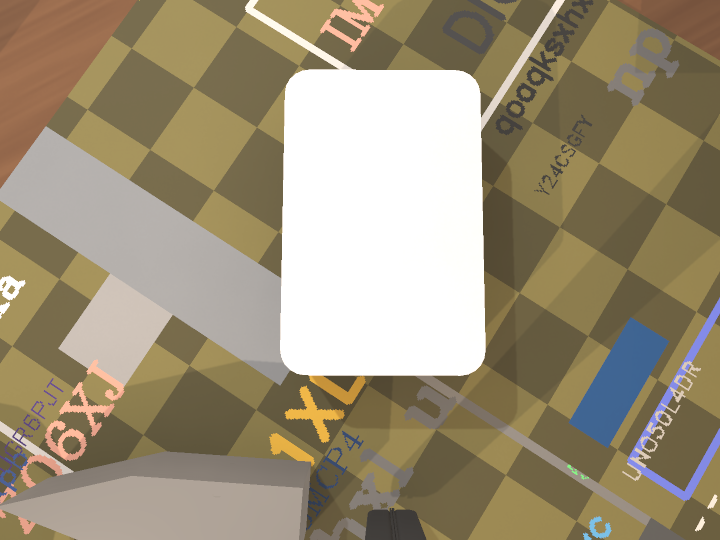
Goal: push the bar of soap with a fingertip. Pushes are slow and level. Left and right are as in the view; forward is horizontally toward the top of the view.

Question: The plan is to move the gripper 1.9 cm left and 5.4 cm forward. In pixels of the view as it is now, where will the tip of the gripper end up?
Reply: (330, 340)

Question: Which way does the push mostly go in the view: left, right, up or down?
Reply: up

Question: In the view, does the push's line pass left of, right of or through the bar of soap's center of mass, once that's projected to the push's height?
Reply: Left of it

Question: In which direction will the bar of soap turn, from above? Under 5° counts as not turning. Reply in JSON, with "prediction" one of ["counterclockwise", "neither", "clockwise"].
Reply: {"prediction": "clockwise"}

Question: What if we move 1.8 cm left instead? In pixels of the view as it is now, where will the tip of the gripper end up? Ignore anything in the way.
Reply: (333, 516)

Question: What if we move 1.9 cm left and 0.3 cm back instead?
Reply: (331, 527)
